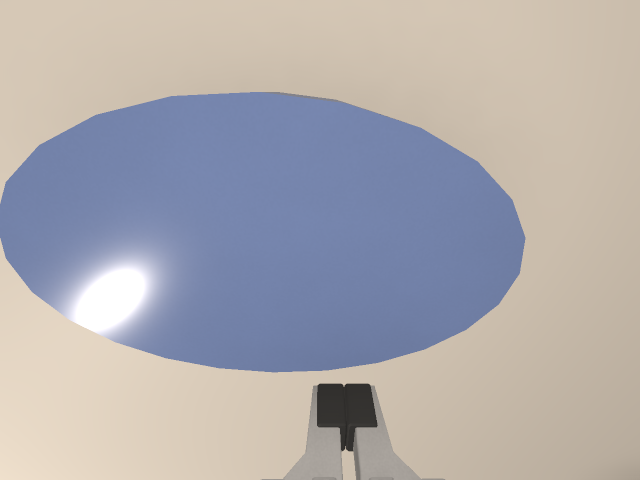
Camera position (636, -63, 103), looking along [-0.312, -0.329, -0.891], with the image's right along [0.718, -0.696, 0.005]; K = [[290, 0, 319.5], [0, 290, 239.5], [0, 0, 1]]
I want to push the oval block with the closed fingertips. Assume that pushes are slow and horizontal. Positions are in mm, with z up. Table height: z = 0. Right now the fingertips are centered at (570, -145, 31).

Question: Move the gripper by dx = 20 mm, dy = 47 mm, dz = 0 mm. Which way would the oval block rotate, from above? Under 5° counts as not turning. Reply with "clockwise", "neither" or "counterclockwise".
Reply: neither

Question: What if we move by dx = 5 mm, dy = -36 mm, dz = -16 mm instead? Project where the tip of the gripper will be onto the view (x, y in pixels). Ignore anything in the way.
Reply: (399, 396)

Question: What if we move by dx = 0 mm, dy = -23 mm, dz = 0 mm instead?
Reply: (380, 422)

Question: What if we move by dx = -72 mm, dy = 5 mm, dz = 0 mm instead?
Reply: (218, 462)

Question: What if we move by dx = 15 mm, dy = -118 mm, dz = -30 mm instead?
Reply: (489, 429)
